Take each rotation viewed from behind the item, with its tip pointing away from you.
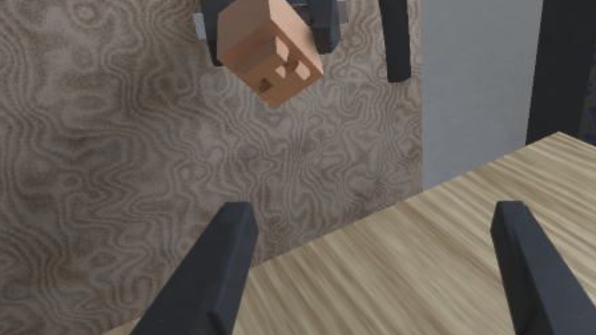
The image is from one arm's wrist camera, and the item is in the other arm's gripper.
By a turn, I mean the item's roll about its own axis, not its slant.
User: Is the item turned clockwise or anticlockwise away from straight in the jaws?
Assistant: clockwise

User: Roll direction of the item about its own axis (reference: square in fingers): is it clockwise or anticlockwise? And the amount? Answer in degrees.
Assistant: clockwise, 31 deg

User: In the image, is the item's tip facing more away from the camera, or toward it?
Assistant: toward
